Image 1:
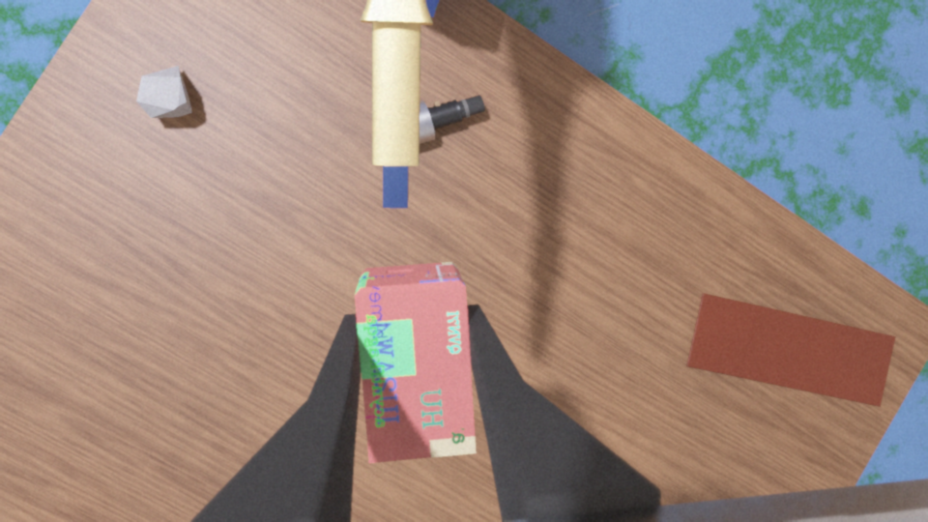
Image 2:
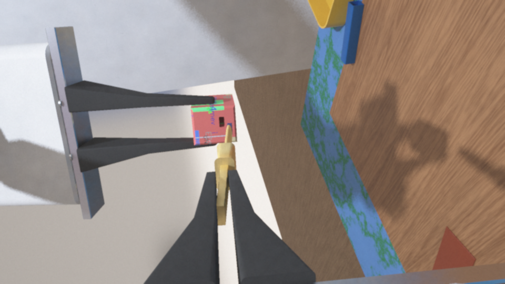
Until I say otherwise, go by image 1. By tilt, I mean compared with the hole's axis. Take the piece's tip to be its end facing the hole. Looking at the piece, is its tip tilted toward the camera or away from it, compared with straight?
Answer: away
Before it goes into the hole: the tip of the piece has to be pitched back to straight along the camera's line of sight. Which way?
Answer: Toward the lens
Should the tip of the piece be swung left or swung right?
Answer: It should be swung right.
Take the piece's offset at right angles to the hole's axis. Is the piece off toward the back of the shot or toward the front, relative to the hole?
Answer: Toward the back
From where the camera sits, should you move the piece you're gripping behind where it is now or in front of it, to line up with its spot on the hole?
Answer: In front
